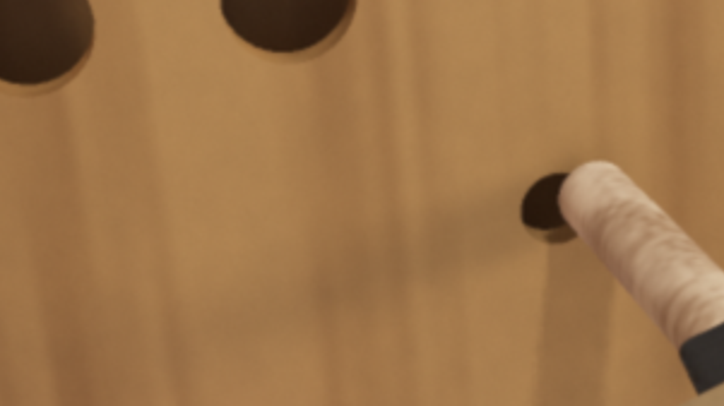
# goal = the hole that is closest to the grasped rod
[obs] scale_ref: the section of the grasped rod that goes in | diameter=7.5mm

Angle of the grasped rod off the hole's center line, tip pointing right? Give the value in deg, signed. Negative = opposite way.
-2
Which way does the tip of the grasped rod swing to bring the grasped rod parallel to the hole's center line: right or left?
right
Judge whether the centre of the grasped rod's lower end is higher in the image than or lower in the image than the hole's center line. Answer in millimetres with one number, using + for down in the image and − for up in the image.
-2
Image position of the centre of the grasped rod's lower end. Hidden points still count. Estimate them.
(592, 194)
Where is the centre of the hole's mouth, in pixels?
(557, 208)
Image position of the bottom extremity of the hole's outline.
(556, 244)
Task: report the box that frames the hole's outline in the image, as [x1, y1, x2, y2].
[520, 172, 594, 244]
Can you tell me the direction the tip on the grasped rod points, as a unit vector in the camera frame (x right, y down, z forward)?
[-0.18, -0.40, 0.90]
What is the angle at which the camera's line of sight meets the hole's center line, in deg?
24
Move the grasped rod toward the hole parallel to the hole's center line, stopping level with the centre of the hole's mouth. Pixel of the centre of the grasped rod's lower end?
(589, 190)
